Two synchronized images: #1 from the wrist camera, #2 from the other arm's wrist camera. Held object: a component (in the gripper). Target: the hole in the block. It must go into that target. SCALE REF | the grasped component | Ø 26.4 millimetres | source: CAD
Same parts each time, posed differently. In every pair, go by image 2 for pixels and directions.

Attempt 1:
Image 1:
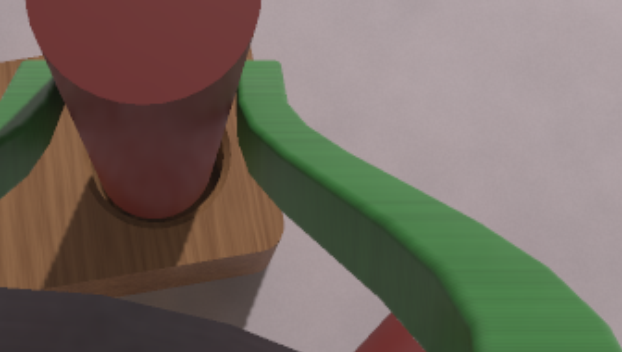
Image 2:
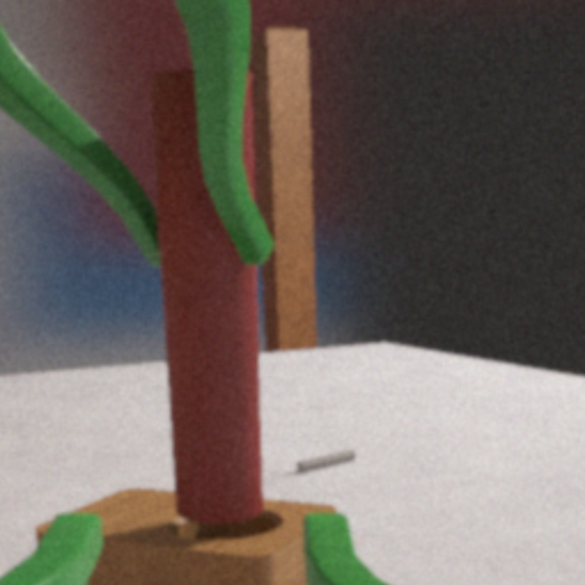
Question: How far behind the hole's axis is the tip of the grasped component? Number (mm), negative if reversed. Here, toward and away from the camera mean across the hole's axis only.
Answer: -2
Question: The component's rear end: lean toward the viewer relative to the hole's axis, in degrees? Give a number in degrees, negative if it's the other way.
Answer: +4
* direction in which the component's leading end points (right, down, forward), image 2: [0.03, 0.94, 0.33]

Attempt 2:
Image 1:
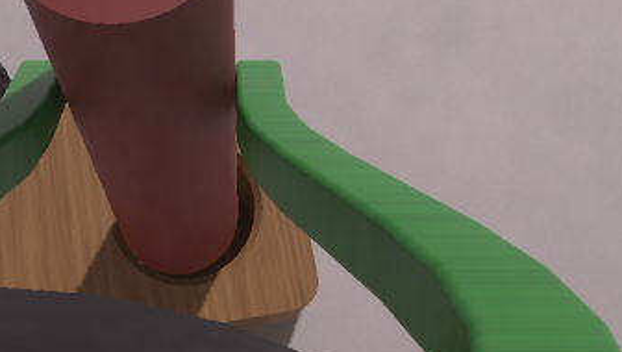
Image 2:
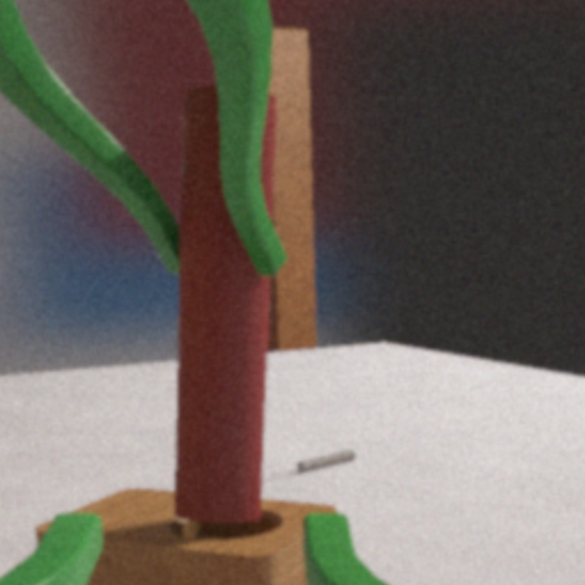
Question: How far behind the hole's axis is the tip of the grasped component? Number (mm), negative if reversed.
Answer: -1
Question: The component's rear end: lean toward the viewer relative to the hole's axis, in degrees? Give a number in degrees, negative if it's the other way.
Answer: -6
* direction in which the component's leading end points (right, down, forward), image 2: [-0.04, 0.99, 0.16]

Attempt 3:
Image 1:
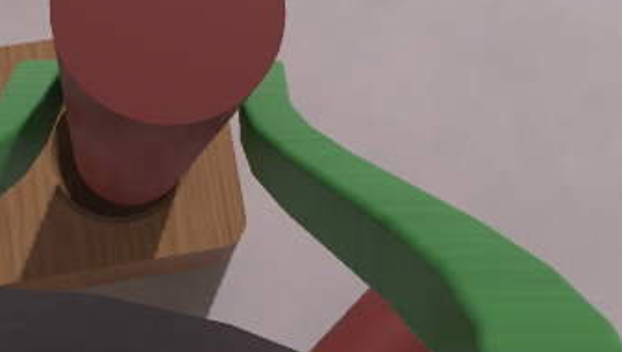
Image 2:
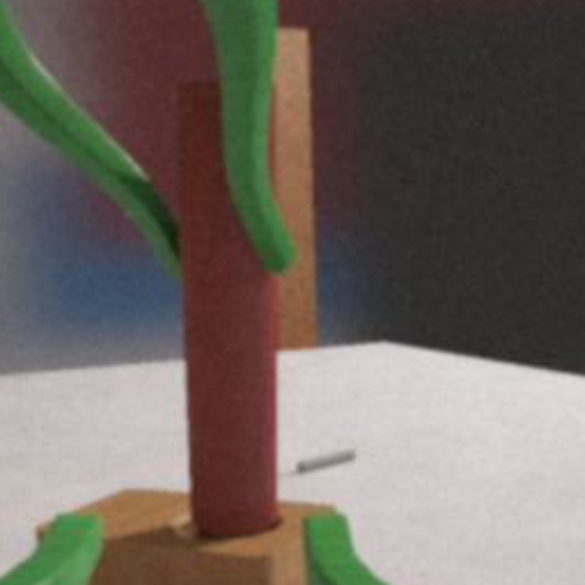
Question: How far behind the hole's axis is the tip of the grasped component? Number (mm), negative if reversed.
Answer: -2
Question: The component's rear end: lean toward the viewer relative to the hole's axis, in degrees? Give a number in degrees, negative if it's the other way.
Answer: +6
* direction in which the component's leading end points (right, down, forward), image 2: [0.01, 0.93, 0.37]

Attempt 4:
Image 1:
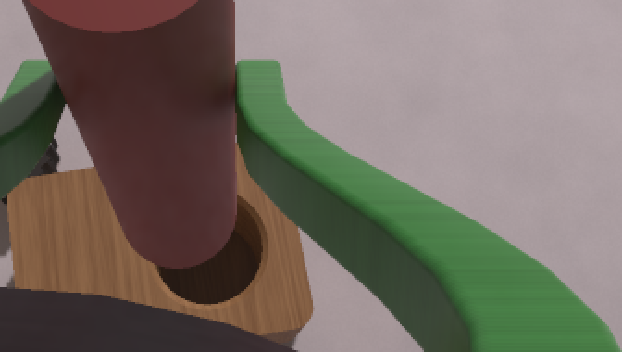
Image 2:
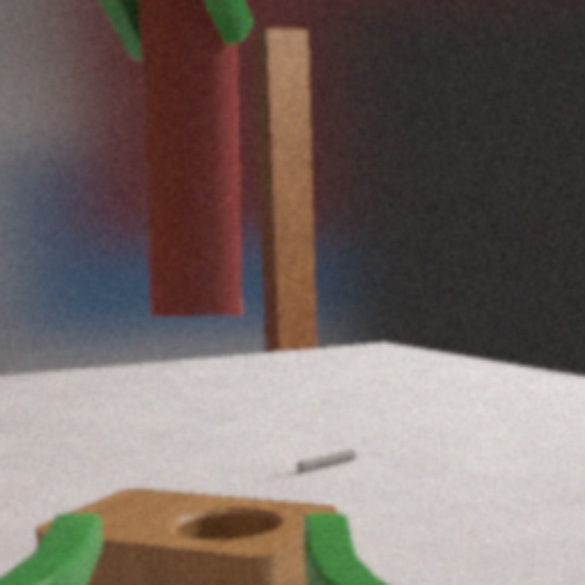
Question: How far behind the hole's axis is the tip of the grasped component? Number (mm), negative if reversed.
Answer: +2
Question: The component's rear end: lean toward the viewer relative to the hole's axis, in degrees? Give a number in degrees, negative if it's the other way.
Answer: -4
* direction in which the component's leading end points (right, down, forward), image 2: [0.01, 0.98, 0.20]

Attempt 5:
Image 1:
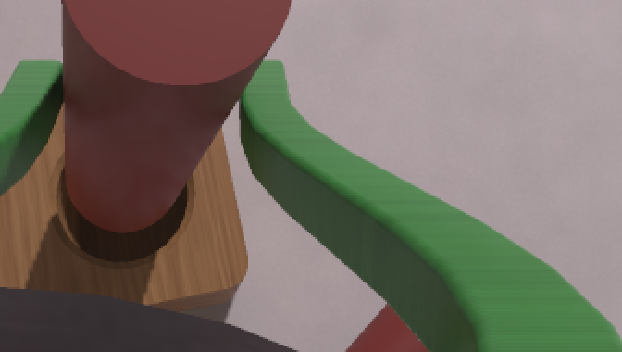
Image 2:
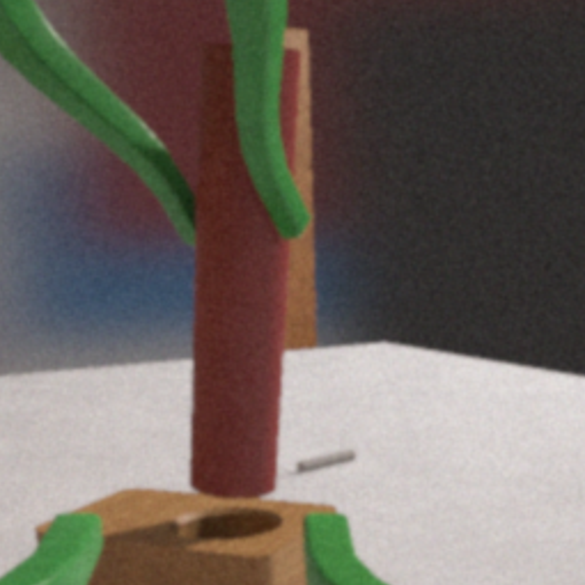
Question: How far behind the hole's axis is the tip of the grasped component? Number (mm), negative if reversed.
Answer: +1
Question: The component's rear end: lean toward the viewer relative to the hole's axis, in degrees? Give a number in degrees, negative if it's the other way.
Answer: +4
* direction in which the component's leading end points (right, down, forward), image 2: [-0.05, 0.94, 0.33]

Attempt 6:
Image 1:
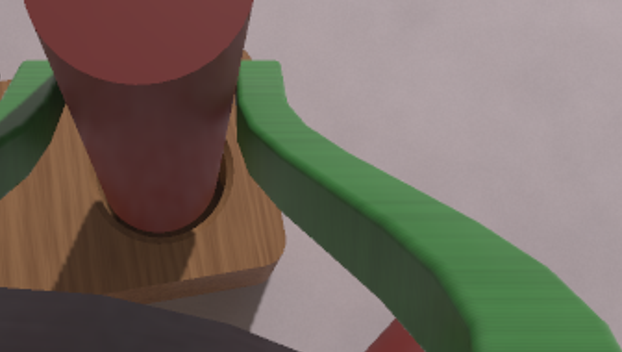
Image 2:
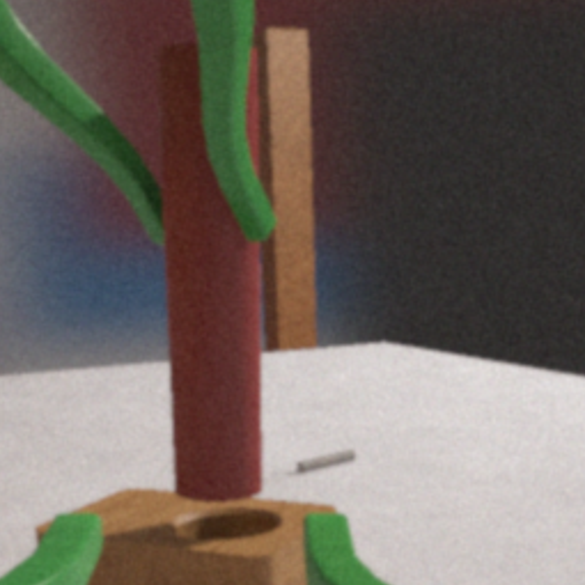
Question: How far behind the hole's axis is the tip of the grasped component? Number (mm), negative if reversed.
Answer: -3
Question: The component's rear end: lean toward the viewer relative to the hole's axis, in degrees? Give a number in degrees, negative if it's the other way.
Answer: +1
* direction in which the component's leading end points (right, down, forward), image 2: [0.01, 0.96, 0.29]
